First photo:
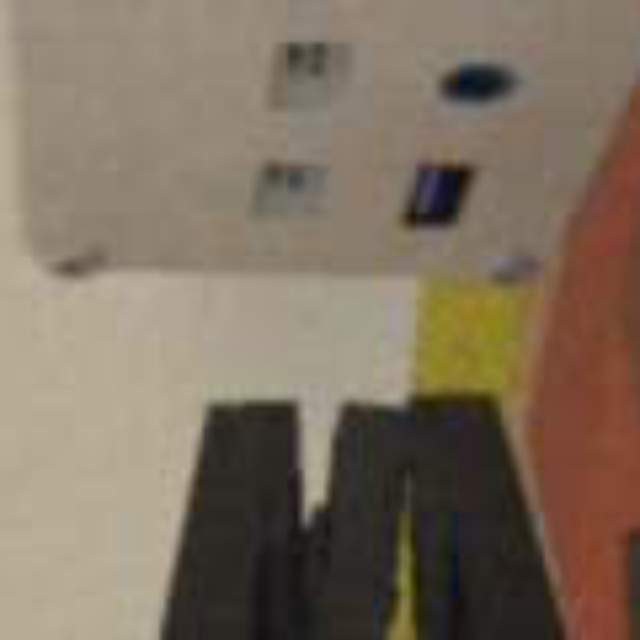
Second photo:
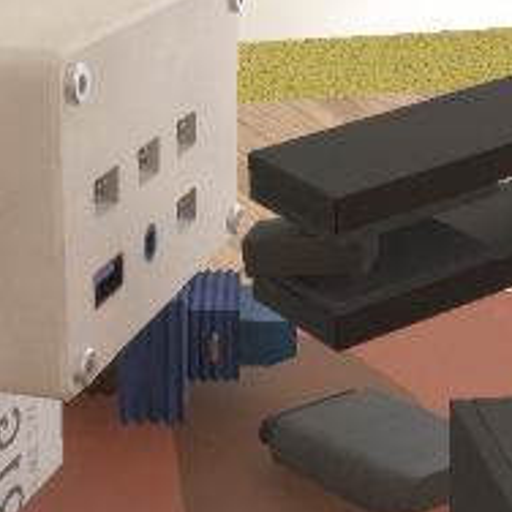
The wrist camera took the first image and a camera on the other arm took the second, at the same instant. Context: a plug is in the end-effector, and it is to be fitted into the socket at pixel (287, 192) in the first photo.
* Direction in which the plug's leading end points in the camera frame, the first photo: [0.08, -0.90, 0.44]
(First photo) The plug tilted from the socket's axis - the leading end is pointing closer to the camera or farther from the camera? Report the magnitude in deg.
1° farther
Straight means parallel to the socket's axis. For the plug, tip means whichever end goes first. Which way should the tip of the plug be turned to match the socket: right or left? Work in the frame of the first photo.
Left
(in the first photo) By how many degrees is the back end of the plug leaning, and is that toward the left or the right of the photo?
7°, toward the left.
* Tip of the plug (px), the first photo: (370, 425)
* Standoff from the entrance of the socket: 24.2 mm
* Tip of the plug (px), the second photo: (251, 248)
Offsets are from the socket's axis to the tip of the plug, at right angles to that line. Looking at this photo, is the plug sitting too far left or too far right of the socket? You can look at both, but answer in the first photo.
It's sitting too far right.
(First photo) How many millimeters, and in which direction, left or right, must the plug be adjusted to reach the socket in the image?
7.0 mm, left
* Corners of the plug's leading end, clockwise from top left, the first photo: (340, 398), (413, 406), (398, 451), (330, 443)
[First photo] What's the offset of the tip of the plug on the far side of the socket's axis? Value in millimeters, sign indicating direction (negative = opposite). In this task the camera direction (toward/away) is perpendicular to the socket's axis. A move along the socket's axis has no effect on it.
0.7
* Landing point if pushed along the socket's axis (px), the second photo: (108, 234)
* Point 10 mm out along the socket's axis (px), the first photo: (290, 285)
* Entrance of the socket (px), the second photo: (106, 192)
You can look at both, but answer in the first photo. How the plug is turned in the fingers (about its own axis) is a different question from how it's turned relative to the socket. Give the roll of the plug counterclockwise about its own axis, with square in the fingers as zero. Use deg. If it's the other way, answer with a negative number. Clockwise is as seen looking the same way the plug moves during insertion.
-6
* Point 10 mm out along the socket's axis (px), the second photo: (165, 198)
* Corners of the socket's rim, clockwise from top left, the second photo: (93, 181), (118, 164), (119, 203), (94, 222)
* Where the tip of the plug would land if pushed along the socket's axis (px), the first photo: (359, 193)
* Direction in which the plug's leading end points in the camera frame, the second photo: [-0.95, 0.02, 0.31]
